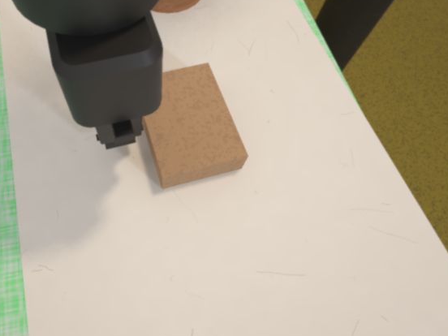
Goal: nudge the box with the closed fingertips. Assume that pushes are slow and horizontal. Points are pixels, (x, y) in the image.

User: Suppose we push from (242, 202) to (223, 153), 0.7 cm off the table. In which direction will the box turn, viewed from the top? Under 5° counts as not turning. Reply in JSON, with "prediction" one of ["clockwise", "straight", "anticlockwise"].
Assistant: {"prediction": "anticlockwise"}
